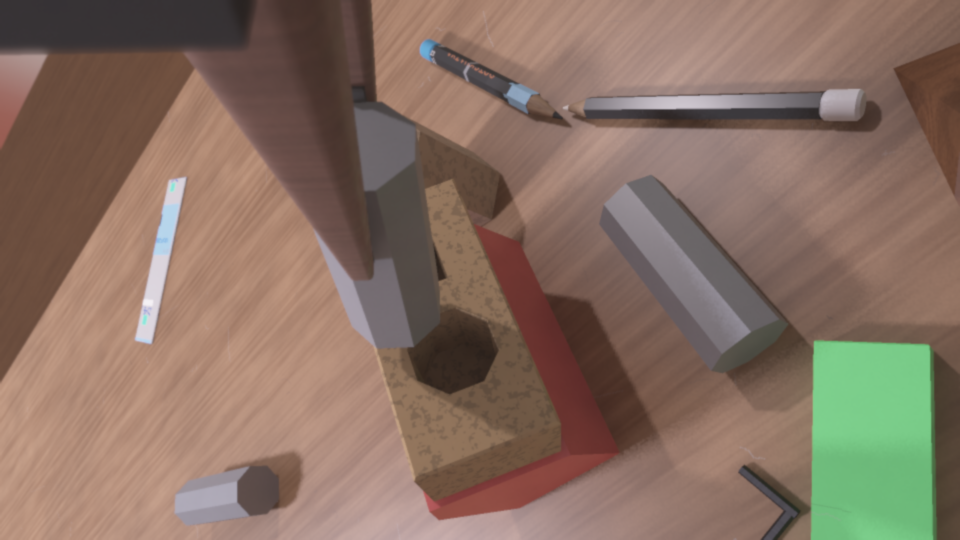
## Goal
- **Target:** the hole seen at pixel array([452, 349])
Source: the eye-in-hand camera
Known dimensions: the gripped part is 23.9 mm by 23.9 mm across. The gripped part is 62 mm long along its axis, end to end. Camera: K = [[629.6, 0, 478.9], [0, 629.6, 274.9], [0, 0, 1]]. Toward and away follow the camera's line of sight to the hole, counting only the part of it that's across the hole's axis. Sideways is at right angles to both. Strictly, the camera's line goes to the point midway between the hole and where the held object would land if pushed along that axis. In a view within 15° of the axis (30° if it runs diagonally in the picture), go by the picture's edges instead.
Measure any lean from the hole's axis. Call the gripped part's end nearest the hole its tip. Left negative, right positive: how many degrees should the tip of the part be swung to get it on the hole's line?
6°
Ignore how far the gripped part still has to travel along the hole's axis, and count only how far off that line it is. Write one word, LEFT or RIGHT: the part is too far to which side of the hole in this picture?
LEFT
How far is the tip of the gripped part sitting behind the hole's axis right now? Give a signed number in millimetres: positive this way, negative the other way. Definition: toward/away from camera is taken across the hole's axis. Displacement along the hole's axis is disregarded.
13.2
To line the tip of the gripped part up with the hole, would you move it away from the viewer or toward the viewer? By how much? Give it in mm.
13.2 mm toward
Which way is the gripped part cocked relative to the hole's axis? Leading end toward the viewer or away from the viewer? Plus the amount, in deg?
2° toward
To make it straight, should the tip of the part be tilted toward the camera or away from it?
The tip should be tilted 2° away from the camera.
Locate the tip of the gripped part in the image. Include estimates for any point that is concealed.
(396, 308)
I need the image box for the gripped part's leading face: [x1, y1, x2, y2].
[352, 272, 440, 348]
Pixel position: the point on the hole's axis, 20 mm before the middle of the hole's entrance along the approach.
(441, 319)
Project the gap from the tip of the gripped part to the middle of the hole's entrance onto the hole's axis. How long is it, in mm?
10.9 mm
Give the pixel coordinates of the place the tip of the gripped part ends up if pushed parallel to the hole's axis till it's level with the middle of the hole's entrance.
(405, 325)
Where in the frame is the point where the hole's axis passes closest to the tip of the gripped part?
(446, 333)
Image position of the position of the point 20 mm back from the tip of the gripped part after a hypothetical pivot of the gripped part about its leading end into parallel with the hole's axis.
(378, 273)
